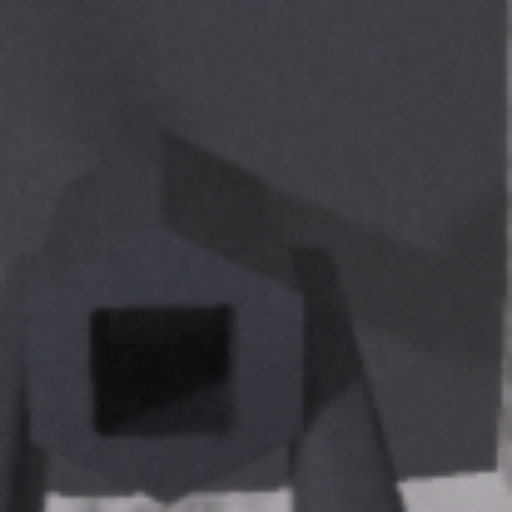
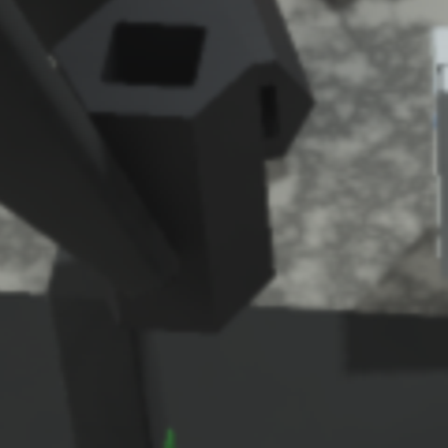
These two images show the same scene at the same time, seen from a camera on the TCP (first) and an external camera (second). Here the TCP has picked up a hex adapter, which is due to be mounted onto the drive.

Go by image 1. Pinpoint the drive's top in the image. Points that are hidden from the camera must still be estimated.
(165, 334)
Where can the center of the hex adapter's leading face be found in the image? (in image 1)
(165, 237)
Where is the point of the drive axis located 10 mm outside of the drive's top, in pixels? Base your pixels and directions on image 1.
(164, 365)
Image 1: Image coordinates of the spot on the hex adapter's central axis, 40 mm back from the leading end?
(164, 362)
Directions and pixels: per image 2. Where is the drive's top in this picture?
(94, 267)
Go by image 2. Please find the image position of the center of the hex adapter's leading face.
(181, 273)
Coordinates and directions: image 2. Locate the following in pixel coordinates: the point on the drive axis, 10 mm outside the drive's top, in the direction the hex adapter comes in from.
(87, 219)
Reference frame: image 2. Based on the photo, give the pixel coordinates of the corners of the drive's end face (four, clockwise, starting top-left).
(60, 235), (143, 240), (130, 300), (45, 295)
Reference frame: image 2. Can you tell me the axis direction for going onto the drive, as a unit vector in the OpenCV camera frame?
[-0.02, 0.63, 0.77]
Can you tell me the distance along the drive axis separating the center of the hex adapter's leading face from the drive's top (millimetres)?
0 mm
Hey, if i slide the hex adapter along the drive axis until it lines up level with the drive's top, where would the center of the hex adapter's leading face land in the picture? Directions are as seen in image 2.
(181, 274)
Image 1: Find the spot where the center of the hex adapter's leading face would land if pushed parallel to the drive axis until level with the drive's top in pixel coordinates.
(165, 237)
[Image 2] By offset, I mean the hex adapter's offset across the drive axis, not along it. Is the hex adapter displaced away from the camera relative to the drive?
No
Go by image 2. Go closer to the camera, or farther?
Farther.
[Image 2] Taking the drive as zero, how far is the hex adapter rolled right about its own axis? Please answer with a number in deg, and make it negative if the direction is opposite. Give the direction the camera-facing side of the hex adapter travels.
0
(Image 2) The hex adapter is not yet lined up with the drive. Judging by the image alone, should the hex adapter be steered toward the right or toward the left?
Toward the left
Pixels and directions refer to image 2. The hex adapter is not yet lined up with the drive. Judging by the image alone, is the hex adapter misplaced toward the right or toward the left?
Toward the right
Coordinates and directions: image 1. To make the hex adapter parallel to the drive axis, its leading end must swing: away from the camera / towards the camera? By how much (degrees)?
0 degrees
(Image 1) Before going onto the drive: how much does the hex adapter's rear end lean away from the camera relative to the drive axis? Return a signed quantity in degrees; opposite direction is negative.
0
